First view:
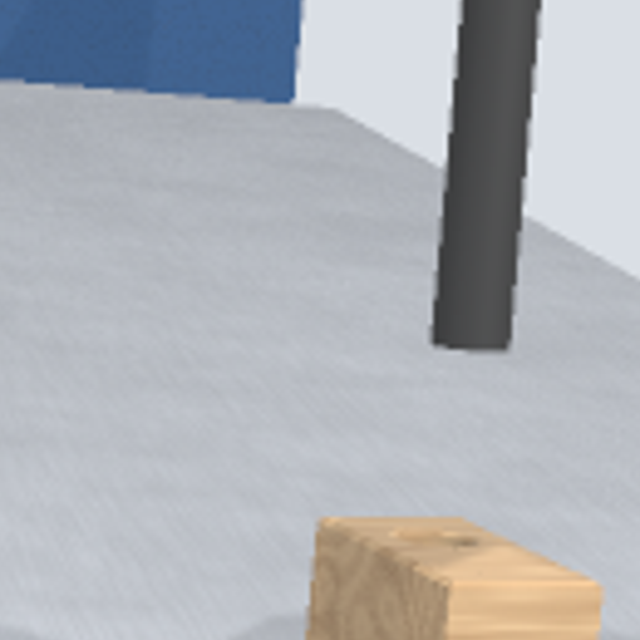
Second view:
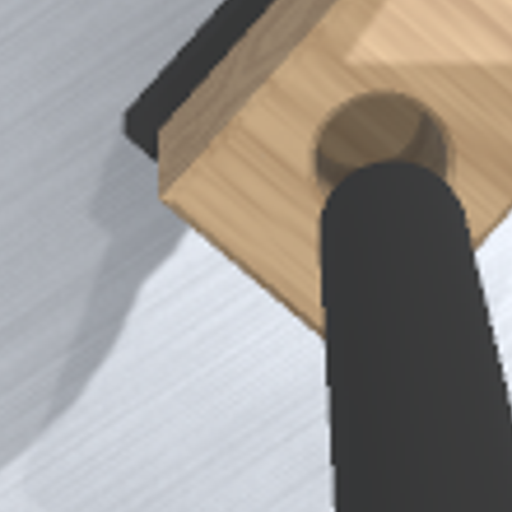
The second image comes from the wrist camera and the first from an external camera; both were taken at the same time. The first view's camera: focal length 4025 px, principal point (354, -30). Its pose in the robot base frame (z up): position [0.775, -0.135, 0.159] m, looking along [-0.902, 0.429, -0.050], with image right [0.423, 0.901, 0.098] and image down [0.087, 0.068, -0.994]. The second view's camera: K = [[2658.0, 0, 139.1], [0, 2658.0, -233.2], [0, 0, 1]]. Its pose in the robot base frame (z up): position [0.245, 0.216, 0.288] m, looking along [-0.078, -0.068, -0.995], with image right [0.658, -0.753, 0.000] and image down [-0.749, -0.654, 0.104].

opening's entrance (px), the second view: (381, 164)
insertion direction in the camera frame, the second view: [0.00, -0.10, 0.99]
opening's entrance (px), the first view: (434, 537)
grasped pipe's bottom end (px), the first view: (470, 347)
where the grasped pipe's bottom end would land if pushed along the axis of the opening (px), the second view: (362, 144)
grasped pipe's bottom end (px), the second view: (392, 233)
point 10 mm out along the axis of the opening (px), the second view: (391, 192)
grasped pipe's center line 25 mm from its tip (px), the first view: (484, 190)

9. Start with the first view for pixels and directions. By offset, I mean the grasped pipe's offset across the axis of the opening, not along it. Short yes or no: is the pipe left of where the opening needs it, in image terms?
No

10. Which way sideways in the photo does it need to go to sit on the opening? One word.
left

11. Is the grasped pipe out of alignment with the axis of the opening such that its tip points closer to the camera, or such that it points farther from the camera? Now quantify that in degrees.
3° closer

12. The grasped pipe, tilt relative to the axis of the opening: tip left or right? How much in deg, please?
1° right

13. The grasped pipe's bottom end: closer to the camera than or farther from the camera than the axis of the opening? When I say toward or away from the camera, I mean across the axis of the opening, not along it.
farther

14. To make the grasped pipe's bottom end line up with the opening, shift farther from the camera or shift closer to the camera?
closer
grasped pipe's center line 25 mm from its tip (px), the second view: (408, 335)
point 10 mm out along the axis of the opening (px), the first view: (441, 475)
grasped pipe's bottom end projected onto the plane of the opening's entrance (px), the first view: (450, 538)
